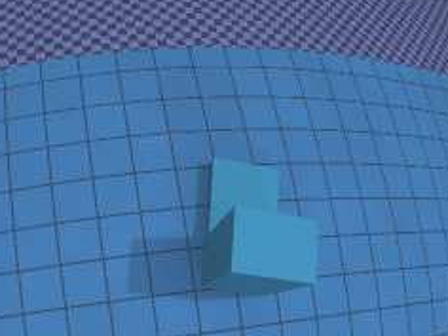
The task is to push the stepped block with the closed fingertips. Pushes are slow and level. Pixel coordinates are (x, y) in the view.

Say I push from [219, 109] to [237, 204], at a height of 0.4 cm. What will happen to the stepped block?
It slides along with almost no turn.
